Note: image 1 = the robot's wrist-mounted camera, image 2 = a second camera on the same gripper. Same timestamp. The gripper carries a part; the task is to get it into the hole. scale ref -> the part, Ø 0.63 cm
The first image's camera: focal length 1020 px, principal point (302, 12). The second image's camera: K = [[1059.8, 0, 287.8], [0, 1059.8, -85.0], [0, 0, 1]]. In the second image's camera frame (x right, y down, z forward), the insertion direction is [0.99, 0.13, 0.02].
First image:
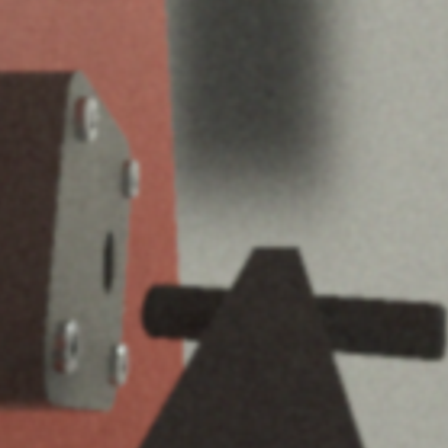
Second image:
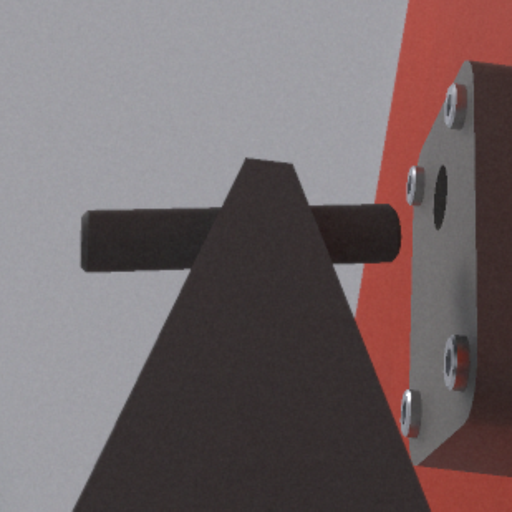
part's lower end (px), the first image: (148, 309)
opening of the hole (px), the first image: (108, 262)
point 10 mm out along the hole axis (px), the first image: (188, 262)
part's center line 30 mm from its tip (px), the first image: (408, 329)
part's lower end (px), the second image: (394, 232)
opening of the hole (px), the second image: (440, 197)
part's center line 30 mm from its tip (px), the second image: (121, 240)
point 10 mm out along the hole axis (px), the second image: (358, 187)
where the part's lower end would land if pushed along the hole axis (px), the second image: (452, 240)
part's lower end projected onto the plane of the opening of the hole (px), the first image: (92, 310)

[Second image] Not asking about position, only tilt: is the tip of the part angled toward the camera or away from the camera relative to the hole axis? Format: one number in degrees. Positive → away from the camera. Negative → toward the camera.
9

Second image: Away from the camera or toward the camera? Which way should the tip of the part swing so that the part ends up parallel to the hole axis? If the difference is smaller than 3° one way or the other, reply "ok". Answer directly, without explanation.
toward

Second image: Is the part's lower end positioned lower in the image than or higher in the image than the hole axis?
lower

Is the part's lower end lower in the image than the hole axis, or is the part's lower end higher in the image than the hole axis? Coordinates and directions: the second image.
lower

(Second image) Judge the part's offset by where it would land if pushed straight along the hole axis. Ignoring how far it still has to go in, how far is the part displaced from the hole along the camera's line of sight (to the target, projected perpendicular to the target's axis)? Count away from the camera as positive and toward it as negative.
-8.9 mm

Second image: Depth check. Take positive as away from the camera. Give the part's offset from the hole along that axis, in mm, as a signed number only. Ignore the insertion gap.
-8.9
